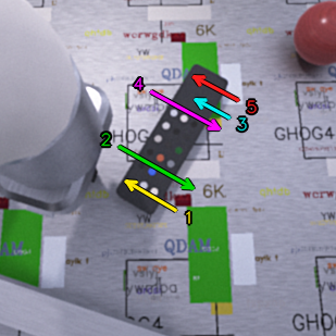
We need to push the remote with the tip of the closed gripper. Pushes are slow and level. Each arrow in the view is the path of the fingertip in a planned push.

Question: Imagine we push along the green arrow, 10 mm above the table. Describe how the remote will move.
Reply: It slides, and turns counterclockwise by about 45° (seen from above).

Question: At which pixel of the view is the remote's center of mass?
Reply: (174, 137)

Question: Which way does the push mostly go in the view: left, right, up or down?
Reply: right

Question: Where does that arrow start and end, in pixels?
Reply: From (119, 146) to (192, 187)
